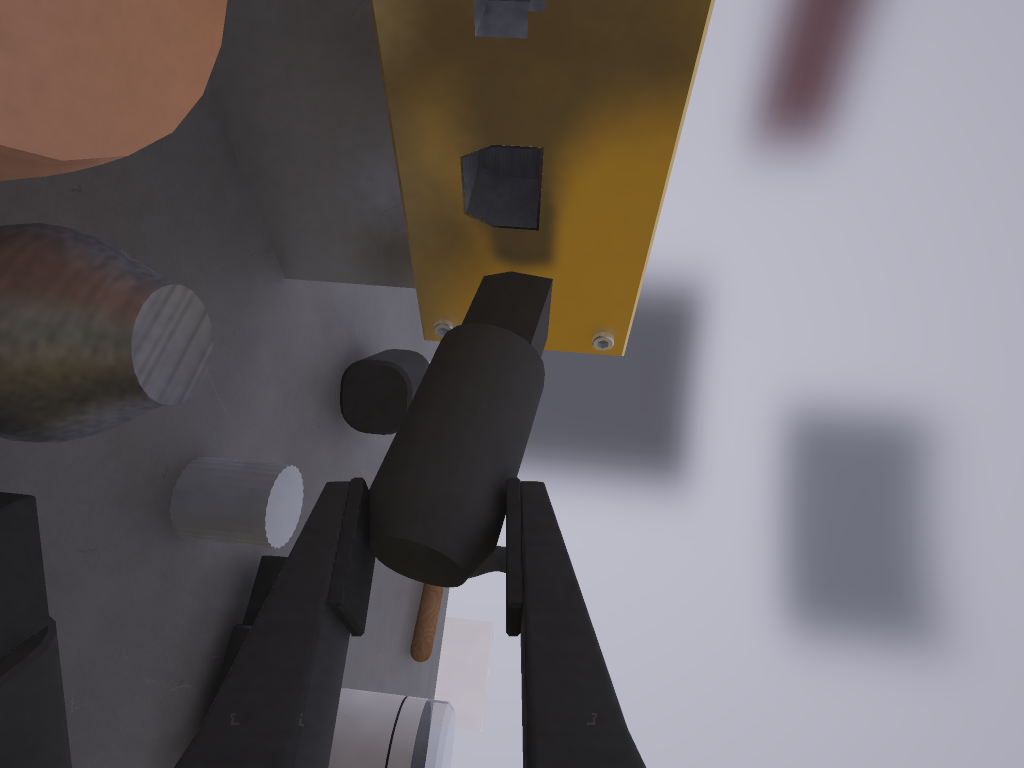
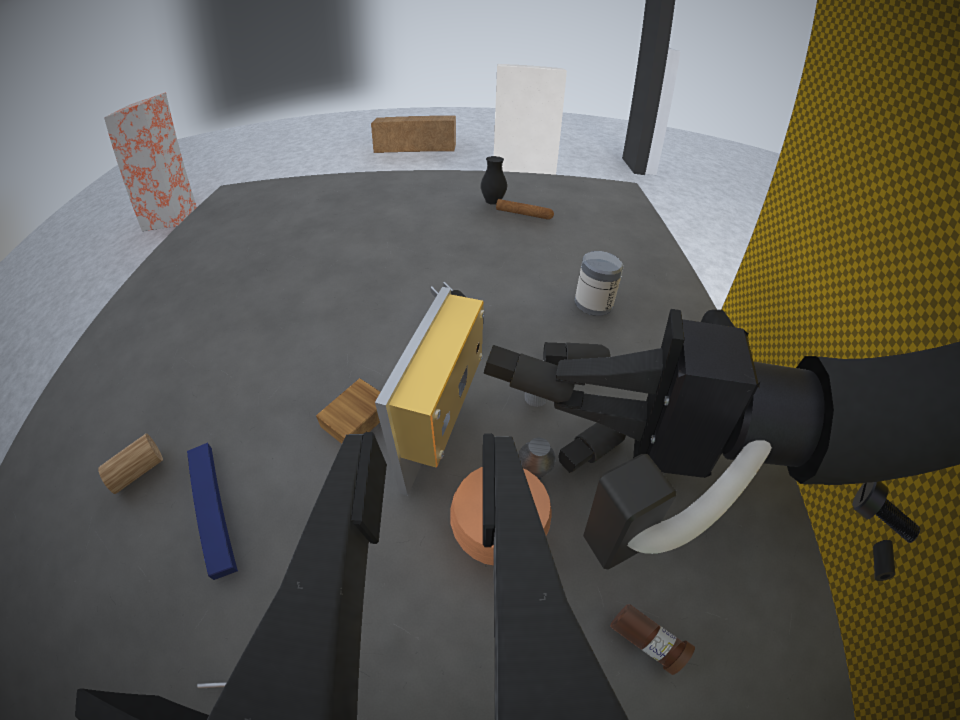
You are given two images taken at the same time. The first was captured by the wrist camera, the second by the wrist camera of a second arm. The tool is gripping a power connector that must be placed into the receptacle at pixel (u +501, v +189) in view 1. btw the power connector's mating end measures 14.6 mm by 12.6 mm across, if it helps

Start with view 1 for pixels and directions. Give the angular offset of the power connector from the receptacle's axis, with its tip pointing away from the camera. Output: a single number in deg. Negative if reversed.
-1

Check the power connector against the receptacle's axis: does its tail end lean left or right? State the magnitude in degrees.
Left, 9°

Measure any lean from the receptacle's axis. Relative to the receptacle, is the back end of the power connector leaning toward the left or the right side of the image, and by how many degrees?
Toward the left side, 9 degrees

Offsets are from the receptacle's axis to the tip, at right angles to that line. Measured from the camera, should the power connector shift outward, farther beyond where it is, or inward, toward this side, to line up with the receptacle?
Inward
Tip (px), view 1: (517, 302)
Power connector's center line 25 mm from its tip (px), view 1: (477, 406)
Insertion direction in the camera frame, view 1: [0.11, -0.77, 0.62]
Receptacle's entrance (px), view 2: (463, 383)
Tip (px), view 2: (487, 360)
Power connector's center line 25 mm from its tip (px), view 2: (528, 374)
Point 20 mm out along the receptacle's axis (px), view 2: (497, 390)
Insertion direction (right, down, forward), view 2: [-0.96, -0.21, 0.18]
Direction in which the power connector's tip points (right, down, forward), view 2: [-0.94, -0.32, 0.06]
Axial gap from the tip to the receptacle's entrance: 9.4 mm
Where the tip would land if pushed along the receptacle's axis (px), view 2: (472, 356)
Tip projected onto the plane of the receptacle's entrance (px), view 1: (521, 270)

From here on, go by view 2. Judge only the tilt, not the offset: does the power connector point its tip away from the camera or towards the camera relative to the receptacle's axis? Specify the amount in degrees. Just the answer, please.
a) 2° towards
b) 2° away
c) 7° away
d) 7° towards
d

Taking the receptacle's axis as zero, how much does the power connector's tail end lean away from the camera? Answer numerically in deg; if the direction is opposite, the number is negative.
7
